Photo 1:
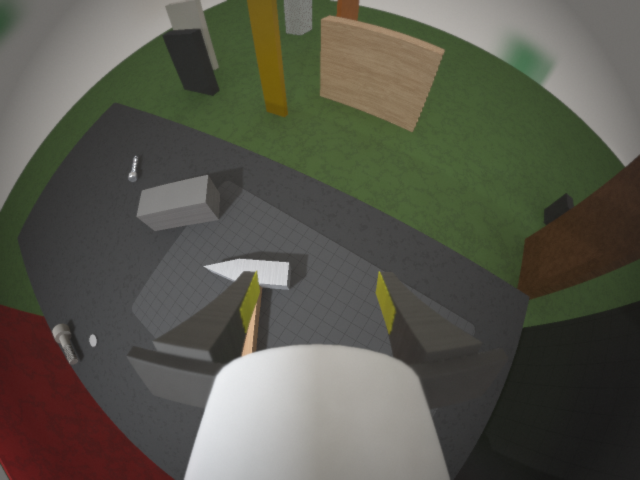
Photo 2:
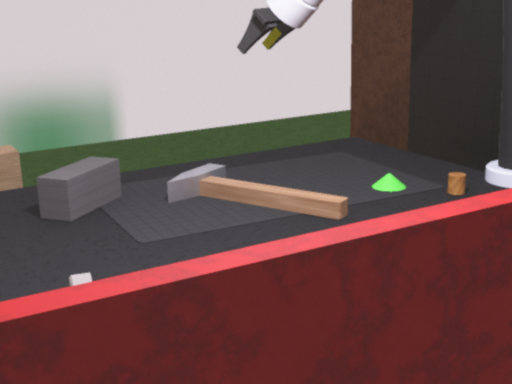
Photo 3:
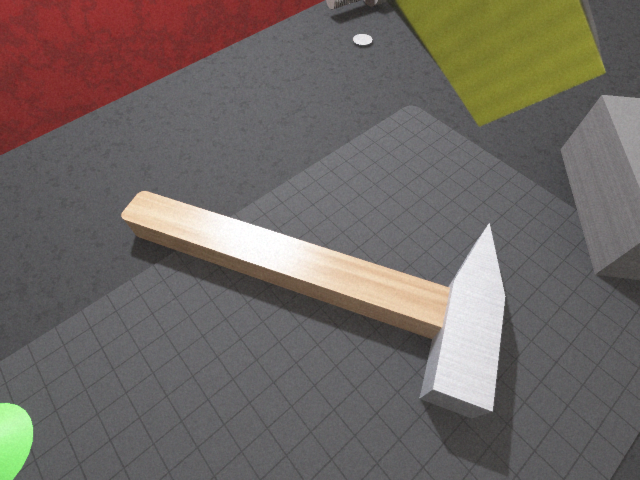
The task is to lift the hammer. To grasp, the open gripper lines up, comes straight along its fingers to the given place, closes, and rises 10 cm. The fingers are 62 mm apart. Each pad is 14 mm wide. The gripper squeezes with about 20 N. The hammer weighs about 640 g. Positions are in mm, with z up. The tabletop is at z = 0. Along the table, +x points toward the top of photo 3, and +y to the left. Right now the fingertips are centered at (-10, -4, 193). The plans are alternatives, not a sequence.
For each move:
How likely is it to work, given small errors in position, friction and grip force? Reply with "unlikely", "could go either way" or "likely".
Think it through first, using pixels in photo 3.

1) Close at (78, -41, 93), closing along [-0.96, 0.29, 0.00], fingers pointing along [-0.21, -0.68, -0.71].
Open fingertips: (434, 273) and (452, 162)
Their height above the table: 93 mm
Way in: clear.
Between the pads: nothing. They close 94 mm to the side of it.
Answer: unlikely

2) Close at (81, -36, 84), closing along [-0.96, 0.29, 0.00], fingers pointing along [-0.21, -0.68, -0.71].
Open fingertips: (413, 277) and (434, 170)
Their height above the table: 84 mm
Way in: clear.
Between the pads: nothing. They close 71 mm short of it.
Answer: unlikely
